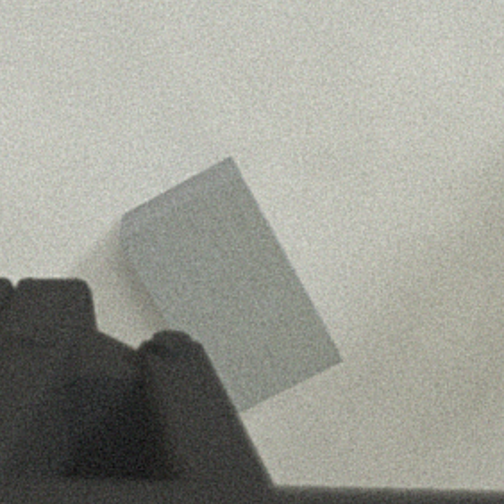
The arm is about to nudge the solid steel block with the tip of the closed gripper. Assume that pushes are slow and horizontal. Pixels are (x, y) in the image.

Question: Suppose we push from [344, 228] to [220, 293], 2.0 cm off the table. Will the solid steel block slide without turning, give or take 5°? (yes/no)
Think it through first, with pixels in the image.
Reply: In the image, it goes mostly left.
The center of mass is at [228, 284]. Projected to the push's height, it's at [229, 288].
The push's line passes through the center of mass.
Pushing left, through the center of mass, slides it with almost no turn.
Answer: yes
